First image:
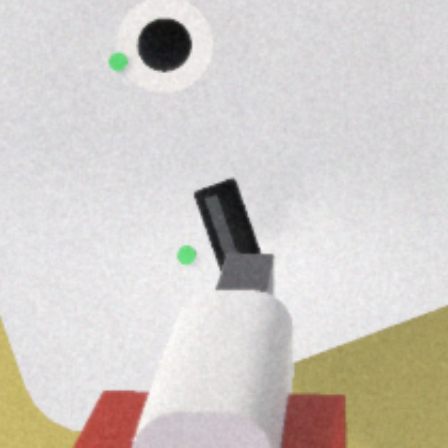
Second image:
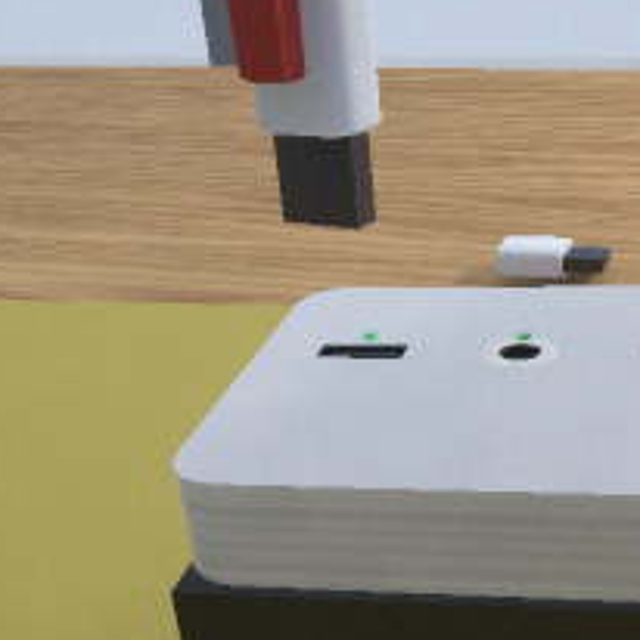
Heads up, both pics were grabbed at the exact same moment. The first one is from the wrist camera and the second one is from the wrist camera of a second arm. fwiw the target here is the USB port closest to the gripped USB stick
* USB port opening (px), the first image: x=232, y=237
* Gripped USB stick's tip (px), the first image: x=249, y=317
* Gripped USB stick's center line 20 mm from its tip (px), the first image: x=222, y=431
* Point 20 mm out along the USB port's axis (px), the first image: x=215, y=314
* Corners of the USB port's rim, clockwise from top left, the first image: x=192, y=192, x=234, y=176, x=272, y=283, x=230, y=299
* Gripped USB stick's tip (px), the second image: x=329, y=222
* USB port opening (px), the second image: x=362, y=351
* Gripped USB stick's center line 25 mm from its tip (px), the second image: x=307, y=19
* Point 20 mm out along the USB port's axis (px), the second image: x=346, y=210
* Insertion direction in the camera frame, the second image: [0.06, 0.87, 0.49]
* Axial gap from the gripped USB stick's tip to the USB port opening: 19.3 mm
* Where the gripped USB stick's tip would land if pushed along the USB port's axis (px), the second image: x=346, y=358
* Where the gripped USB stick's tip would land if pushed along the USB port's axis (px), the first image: x=260, y=242

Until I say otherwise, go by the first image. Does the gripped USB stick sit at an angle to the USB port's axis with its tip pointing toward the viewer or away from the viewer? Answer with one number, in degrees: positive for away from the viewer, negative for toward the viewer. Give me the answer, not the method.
-1

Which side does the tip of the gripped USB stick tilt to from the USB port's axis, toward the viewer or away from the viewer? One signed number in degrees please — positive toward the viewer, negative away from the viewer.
1

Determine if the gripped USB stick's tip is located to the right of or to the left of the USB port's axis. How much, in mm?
Right, 3.1 mm

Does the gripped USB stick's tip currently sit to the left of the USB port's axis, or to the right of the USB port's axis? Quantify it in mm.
Right, 3.1 mm

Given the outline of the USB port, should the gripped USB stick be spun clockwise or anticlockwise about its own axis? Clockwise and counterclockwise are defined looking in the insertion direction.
Anticlockwise

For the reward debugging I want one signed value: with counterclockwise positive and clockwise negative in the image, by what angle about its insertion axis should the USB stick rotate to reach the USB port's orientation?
21°

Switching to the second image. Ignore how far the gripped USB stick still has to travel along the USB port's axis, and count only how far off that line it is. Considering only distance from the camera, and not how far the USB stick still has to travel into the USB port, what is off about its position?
It is too close to the camera
